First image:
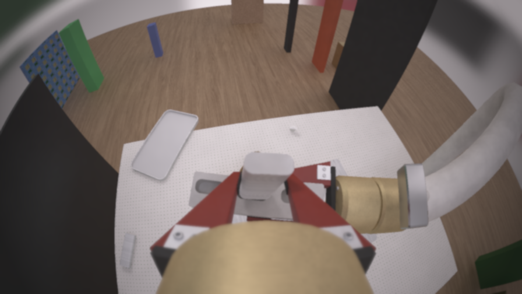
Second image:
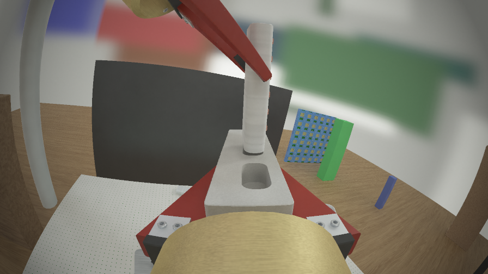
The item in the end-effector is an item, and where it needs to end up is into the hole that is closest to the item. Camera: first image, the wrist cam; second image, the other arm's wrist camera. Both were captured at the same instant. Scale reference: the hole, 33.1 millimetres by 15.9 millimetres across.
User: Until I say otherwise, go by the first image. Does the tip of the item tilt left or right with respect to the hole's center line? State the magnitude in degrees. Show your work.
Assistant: Tip at (255,192)
50 mm back along its center line: (261,179)
If it were straight, that would be at (253,181)
The difference has a component of 7.8 px right
At about 1.26 px/mm, that's 7.8 / 1.26 = 6.2 mm
Its back end leans asin(6.2 / 50) = 7° that way, so its tip points left
Final answer: Left, 7°

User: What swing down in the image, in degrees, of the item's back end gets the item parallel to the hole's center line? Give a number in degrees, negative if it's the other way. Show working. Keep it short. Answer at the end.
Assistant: Tip at (255,192)
50 mm back along its center line: (261,179)
If it were straight, that would be at (253,181)
The difference has a component of 2.3 px up in the image
At about 1.22 px/mm, that's 2.3 / 1.22 = 1.9 mm
Its back end leans asin(1.9 / 50) = 2° that way, so its tip points down in the image
Final answer: 2

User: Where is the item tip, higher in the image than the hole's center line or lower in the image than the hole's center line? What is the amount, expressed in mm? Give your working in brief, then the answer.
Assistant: Tip at (255,192), hole at (252,192)
Gap along the axis ≈ 4.4 mm
Pushed straight in, it lands at (255,193)
Its miss has a component of 0.5 px down in the image
Scale that way ≈ 0.93 px/mm
Offset = 0.5 / 0.93 = 0.5 mm
Final answer: Lower, 0.5 mm
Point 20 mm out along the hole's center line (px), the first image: (251,189)
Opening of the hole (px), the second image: (252,148)
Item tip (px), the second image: (252,144)
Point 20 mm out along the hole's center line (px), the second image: (252,123)
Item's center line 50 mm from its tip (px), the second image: (256,79)
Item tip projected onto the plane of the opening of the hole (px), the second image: (252,149)

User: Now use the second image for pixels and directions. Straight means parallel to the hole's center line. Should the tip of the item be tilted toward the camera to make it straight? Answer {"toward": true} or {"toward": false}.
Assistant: {"toward": true}
